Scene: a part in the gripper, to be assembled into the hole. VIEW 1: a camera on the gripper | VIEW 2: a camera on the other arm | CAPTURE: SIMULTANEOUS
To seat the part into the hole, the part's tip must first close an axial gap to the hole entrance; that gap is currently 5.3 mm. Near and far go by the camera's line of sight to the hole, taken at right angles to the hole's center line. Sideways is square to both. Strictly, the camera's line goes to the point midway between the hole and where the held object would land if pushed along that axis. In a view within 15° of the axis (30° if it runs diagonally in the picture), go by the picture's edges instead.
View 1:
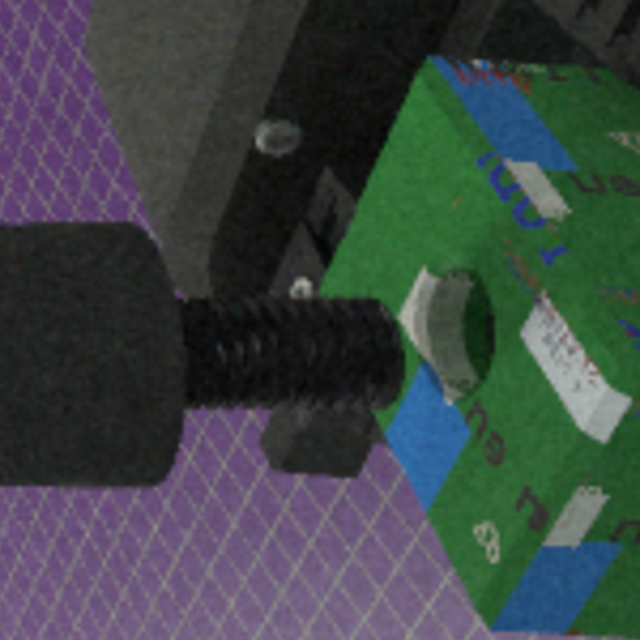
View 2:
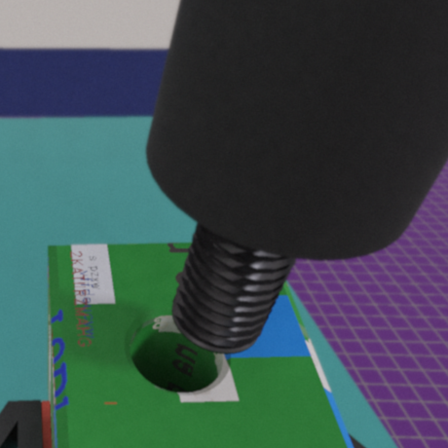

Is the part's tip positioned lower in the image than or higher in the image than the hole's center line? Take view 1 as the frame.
lower
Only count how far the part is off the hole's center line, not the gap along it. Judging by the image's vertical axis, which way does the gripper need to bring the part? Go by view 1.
Up
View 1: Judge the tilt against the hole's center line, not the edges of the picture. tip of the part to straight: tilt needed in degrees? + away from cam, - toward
+2.0°
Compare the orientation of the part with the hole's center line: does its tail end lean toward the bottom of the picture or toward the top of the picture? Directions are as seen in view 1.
down
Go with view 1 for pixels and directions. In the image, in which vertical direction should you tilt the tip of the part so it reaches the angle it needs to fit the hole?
Down
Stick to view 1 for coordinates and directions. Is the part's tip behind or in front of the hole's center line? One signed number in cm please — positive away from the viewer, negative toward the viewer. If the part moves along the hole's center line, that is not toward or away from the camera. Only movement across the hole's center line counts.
0.23
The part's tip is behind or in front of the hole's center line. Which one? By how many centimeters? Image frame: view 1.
0.23 cm behind
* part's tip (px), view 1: (378, 352)
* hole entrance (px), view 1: (453, 328)
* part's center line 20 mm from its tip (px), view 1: (148, 352)
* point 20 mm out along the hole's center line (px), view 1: (223, 313)
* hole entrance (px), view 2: (177, 348)
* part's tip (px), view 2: (214, 319)
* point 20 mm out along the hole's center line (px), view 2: (206, 224)
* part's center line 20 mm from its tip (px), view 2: (270, 177)
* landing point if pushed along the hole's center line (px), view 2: (206, 347)
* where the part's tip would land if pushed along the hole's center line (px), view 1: (438, 357)
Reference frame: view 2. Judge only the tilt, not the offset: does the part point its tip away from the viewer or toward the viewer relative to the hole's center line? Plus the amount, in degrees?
2.7° toward
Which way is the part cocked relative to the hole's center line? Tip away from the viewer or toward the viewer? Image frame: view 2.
toward
